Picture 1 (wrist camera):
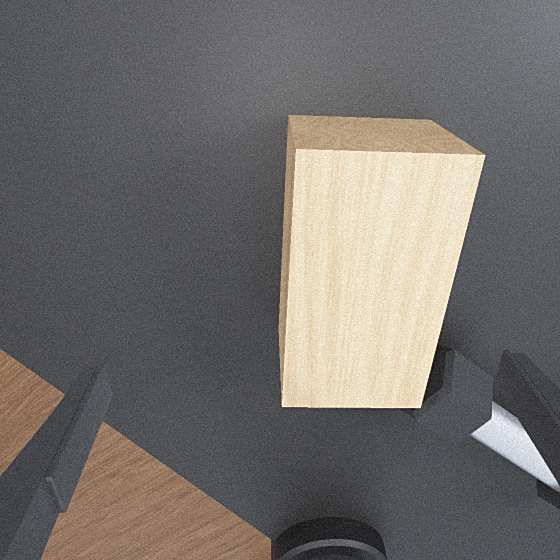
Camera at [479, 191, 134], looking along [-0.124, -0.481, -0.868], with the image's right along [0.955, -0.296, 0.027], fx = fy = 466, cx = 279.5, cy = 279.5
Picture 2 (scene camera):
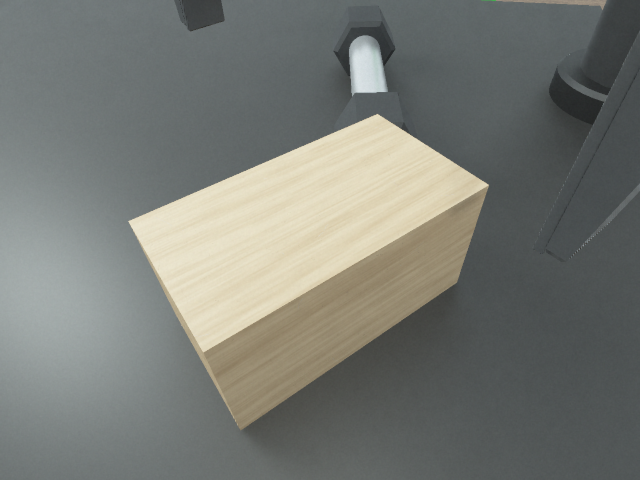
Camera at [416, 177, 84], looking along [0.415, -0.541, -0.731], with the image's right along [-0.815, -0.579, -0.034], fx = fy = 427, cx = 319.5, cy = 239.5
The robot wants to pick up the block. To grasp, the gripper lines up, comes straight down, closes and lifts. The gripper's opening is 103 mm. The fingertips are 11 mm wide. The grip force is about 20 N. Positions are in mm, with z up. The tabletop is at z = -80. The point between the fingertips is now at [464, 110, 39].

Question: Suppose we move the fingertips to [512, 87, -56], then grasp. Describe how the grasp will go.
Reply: A finger hits the block on the way in.
